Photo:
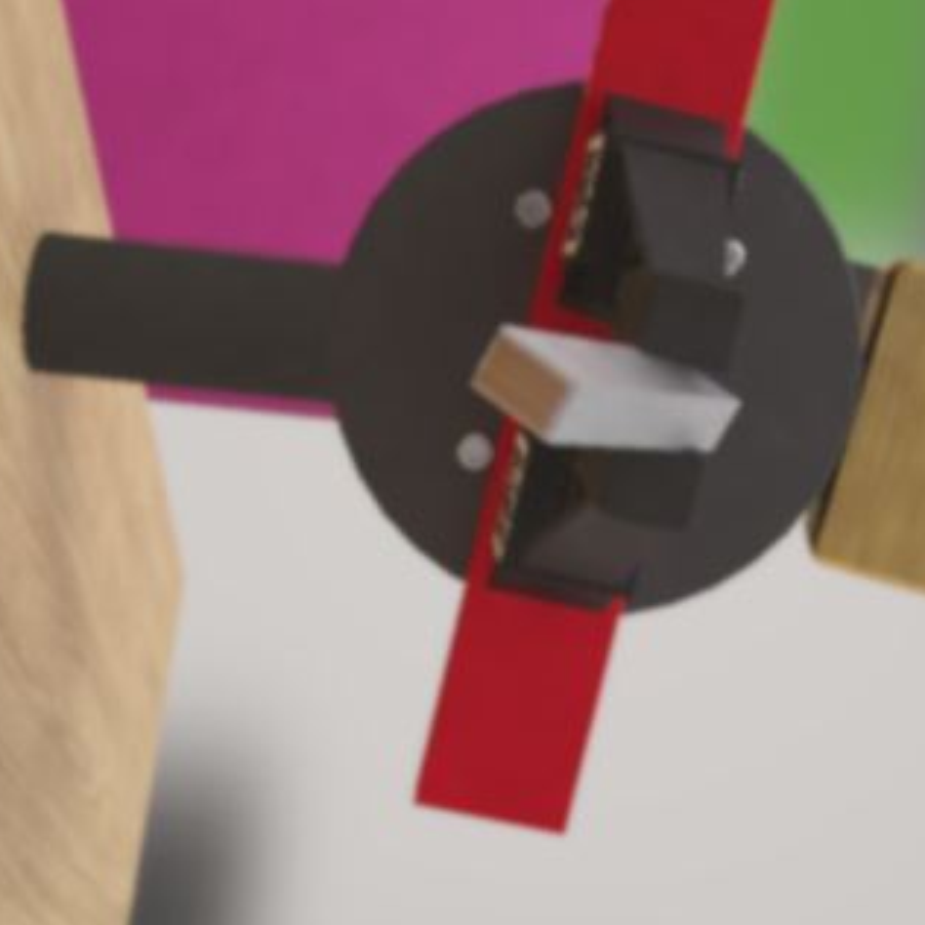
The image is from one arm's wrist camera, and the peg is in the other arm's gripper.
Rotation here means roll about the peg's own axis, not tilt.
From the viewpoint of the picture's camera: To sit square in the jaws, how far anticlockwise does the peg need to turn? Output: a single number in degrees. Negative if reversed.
17.6
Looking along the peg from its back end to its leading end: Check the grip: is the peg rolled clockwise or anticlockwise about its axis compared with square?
anticlockwise
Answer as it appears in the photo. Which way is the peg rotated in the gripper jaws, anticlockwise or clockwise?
clockwise
